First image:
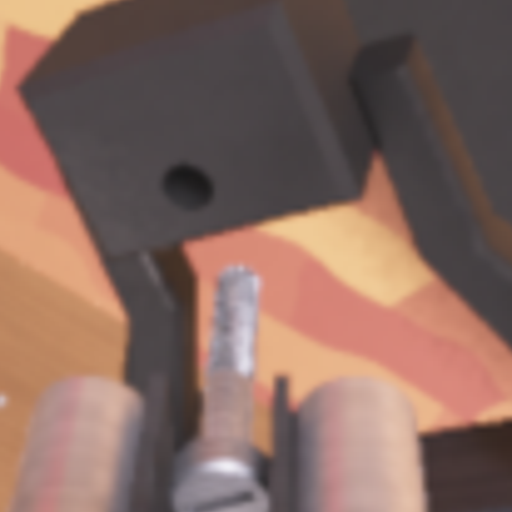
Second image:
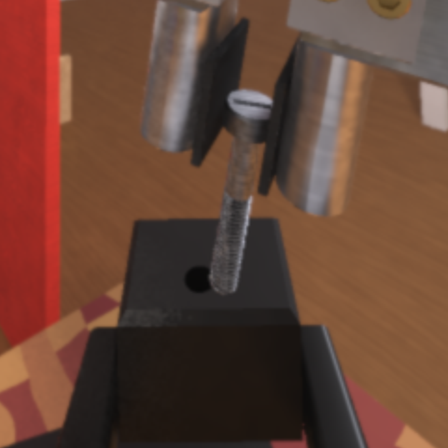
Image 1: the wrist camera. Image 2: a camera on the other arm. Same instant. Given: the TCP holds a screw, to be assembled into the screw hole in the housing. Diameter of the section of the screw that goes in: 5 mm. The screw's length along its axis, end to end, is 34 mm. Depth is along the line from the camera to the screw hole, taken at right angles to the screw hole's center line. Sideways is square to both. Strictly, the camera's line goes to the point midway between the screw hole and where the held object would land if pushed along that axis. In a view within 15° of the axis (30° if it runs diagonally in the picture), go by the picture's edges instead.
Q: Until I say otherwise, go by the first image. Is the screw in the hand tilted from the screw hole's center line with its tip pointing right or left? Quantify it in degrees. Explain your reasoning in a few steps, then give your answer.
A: Tip at (238, 282)
30 mm back along its center line: (223, 476)
If it were straight, that would be at (166, 474)
The difference has a component of 52.3 px right
At about 10.85 px/mm, that's 52.3 / 10.85 = 4.8 mm
Its tail end leans asin(4.8 / 30) = 9° that way, so its tip points left
=> 9° left
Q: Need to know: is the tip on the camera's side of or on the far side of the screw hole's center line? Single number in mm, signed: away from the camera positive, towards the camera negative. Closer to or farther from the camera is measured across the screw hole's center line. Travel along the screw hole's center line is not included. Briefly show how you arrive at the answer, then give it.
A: The first image: tip at (238, 282), screw hole at (187, 187)
The second image: tip at (223, 282), screw hole at (199, 279)
Let g be the gap along the axis, d the offset away from the first image's camera, and s the offset to the right in the first image
s ≈ 9.4 mm
In the first image it looks 6.9 mm out along the axis: 0.58 g + 0.81 d - 0.05 s = 6.9
In the second image it looks -0.5 mm out along the axis: 0.75 g - 0.48 d - 0.47 s = -0.5
Solving: g = 7.6 mm, d = 3.7 mm
=> 3.7
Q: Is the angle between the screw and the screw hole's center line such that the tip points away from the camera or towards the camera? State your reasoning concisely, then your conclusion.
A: Tip at (238, 282)
30 mm back along its center line: (223, 476)
If it were straight, that would be at (166, 474)
The difference has a component of 16.9 px towards the camera
At about 7.36 px/mm, that's 16.9 / 7.36 = 2.3 mm
Its tail end leans asin(2.3 / 30) = 4° that way, so its tip points away from the camera
=> Away
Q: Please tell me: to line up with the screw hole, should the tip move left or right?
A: Left
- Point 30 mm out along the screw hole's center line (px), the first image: (106, 355)
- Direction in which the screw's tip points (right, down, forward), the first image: [0.00, -0.65, 0.76]
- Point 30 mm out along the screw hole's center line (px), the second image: (196, 128)
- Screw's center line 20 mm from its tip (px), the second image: (240, 177)
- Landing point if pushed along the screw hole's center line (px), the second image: (224, 323)
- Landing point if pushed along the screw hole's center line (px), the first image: (252, 244)
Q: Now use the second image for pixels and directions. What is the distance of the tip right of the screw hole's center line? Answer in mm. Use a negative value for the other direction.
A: 4.4
